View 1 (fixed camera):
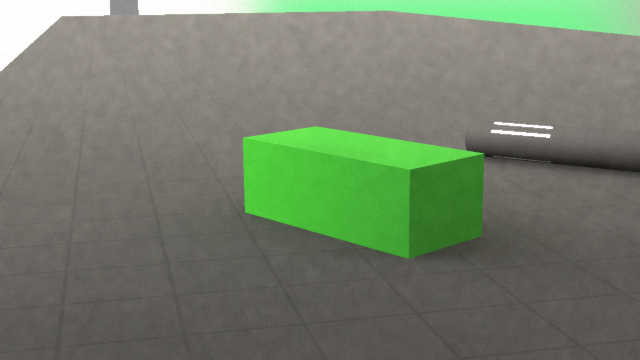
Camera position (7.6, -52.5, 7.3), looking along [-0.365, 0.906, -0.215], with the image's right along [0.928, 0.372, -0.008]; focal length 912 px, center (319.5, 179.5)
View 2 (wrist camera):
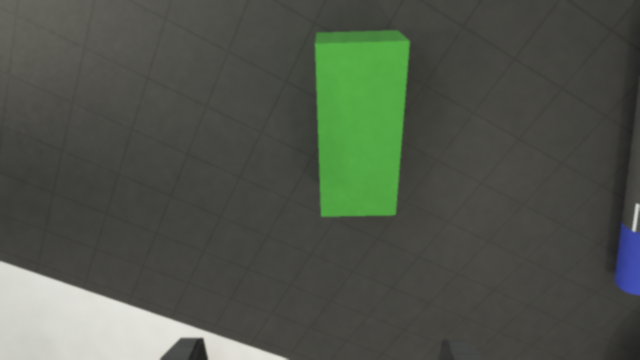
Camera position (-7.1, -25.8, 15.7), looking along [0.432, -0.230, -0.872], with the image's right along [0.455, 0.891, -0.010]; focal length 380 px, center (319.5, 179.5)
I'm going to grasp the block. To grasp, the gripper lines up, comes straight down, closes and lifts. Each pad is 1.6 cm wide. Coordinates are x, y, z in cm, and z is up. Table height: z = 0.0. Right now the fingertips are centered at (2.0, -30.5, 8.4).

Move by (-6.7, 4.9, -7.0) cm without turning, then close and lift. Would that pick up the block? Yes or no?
Yes
